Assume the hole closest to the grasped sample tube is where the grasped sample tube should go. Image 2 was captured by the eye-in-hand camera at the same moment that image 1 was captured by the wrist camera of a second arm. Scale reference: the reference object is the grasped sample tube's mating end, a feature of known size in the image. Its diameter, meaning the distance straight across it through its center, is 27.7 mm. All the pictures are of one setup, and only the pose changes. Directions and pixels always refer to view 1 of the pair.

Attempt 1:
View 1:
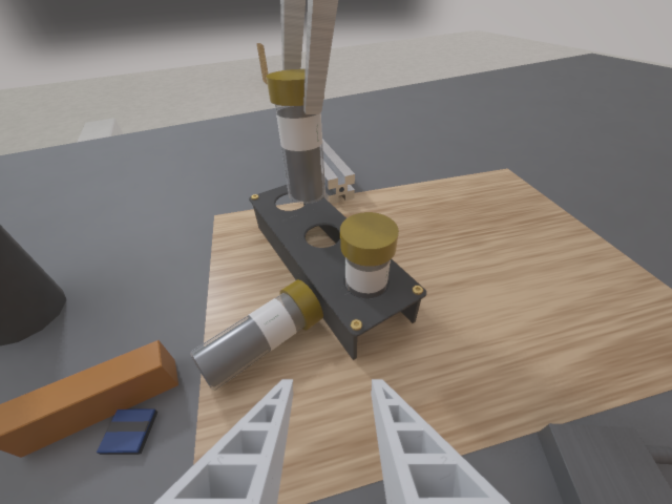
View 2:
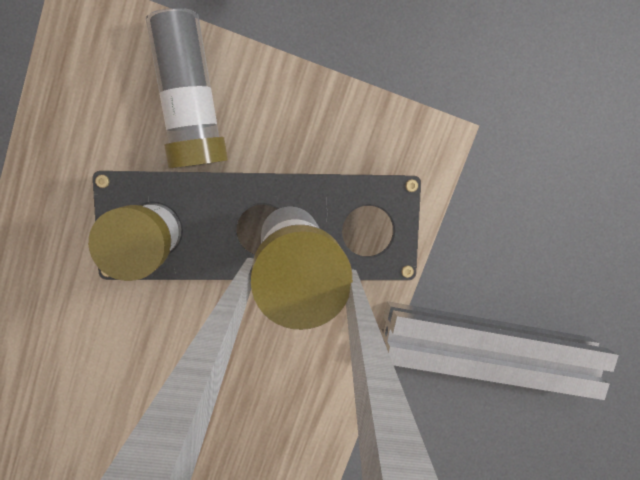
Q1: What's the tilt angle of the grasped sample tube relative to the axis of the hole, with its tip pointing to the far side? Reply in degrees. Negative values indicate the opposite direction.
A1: -4
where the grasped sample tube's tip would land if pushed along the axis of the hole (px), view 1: (310, 226)
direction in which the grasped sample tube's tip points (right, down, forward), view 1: [0.03, 0.77, 0.64]
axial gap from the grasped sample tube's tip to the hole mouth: 30 mm

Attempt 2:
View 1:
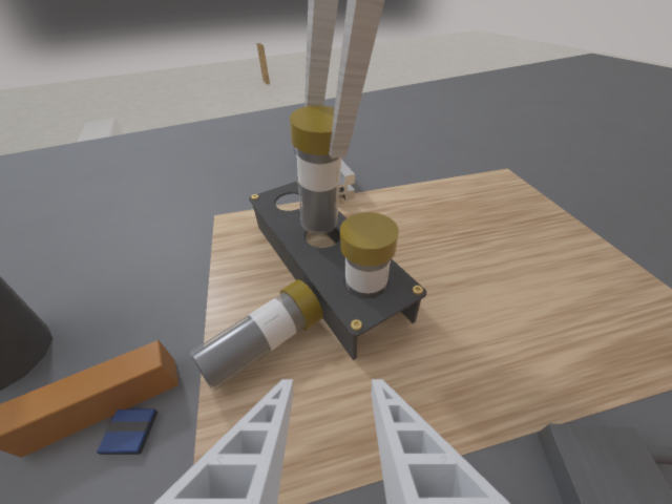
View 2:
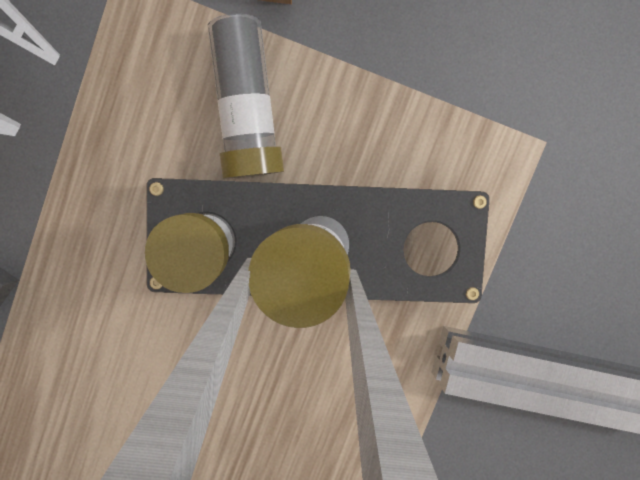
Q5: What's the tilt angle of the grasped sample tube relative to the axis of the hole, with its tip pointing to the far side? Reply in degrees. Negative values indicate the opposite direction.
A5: 6
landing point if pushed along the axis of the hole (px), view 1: (320, 235)
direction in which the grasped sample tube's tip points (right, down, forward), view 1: [-0.04, 0.66, 0.75]
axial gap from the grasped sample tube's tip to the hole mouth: 13 mm

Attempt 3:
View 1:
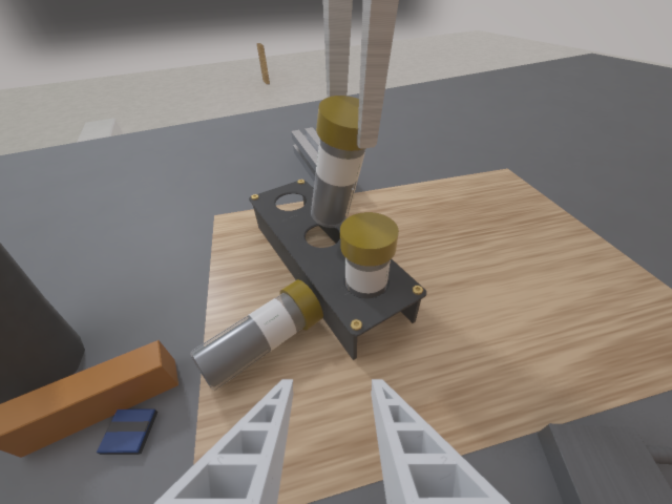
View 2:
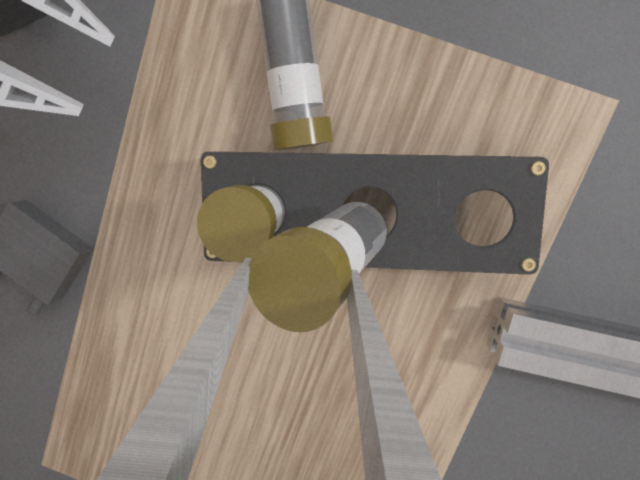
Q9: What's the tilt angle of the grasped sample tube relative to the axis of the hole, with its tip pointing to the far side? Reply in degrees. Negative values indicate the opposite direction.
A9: 10
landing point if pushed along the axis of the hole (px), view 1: (330, 235)
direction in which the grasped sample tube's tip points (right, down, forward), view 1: [-0.15, 0.60, 0.78]
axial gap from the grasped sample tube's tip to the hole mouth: 20 mm

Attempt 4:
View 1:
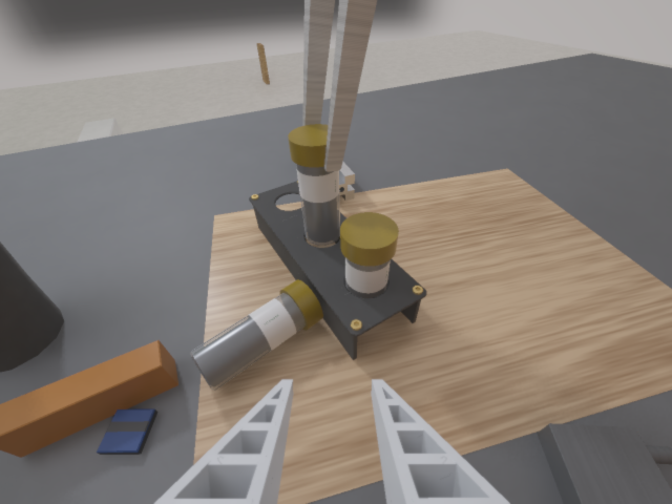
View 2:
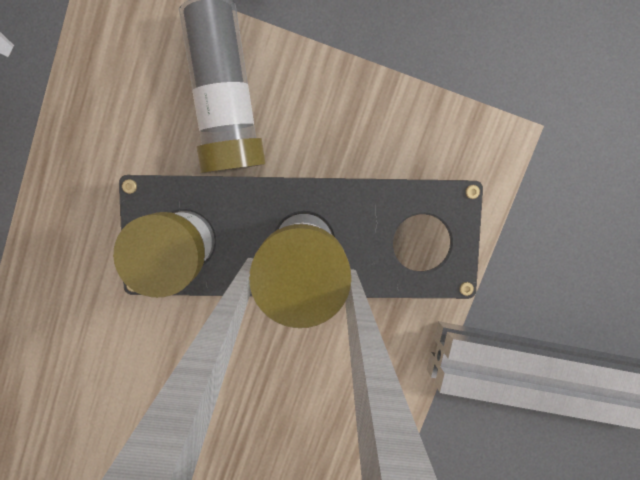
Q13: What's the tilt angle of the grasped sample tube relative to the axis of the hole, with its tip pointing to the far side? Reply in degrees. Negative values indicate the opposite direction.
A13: 0
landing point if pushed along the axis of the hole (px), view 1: (323, 234)
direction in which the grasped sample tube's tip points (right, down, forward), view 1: [0.03, 0.73, 0.69]
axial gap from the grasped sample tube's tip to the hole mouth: 0 mm

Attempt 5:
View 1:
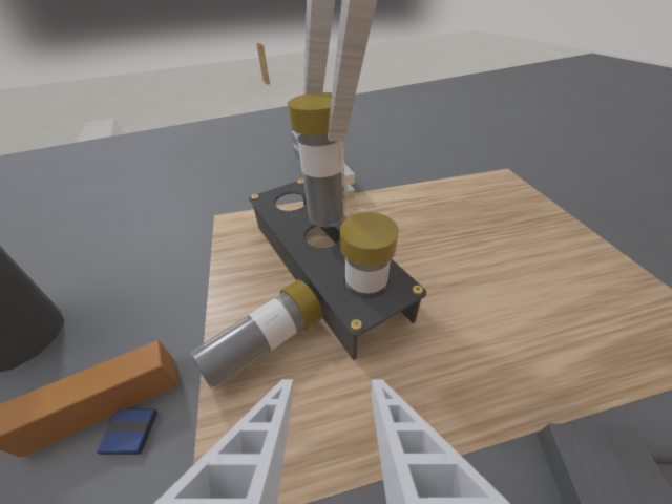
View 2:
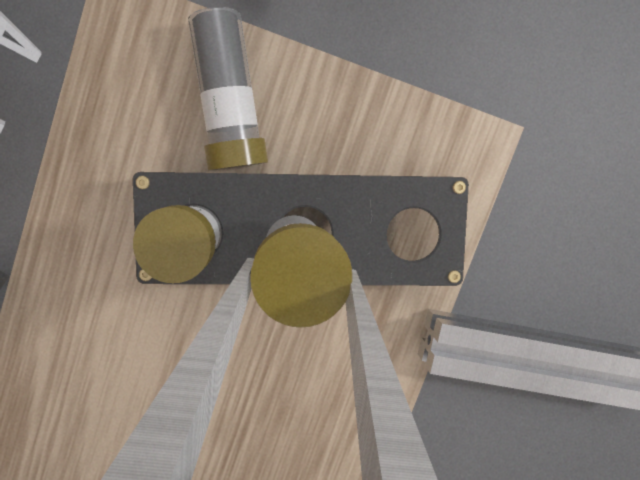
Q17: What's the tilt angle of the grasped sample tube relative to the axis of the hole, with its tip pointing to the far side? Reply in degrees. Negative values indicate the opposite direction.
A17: -2
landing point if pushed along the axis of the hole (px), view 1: (329, 237)
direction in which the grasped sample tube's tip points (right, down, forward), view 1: [0.06, 0.75, 0.66]
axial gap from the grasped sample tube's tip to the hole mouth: 20 mm
